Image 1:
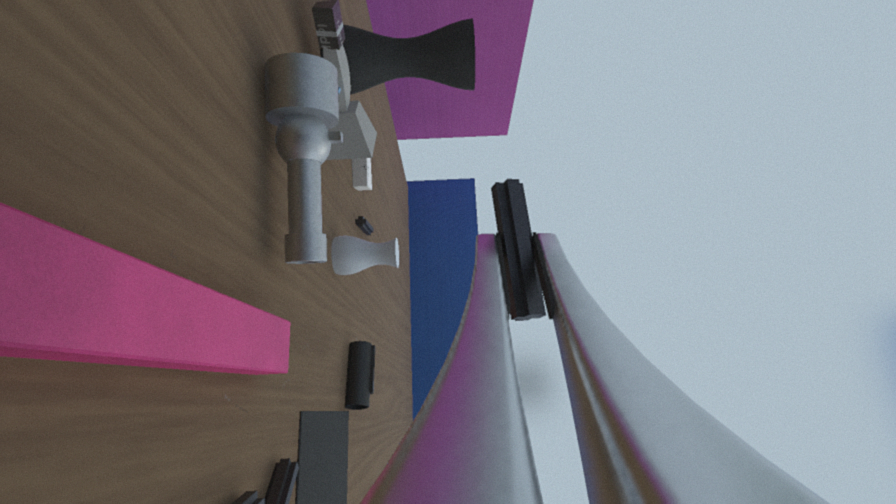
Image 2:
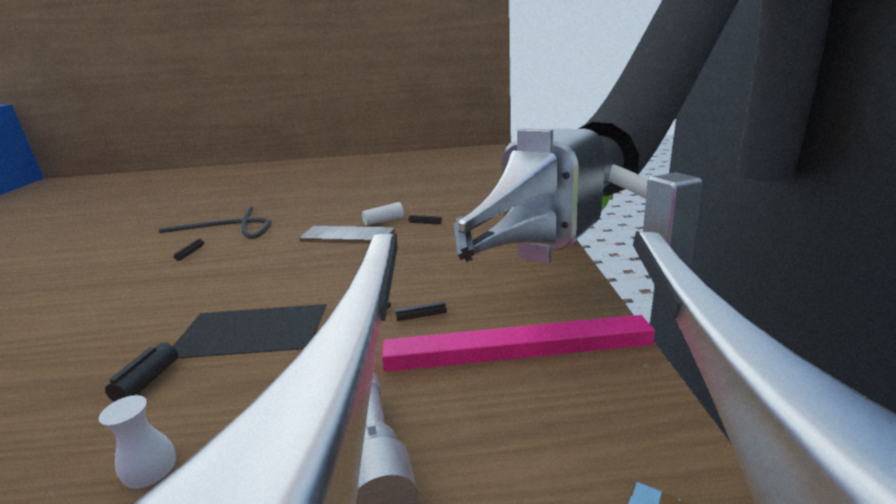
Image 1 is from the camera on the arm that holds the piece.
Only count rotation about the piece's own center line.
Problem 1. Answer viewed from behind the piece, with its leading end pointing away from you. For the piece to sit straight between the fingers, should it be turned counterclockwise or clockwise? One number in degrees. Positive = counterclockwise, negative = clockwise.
19
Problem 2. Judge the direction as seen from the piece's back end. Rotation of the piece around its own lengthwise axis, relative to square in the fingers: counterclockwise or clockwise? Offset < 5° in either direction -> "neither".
clockwise
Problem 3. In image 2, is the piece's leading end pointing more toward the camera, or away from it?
toward
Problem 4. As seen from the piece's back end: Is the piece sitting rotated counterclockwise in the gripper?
no
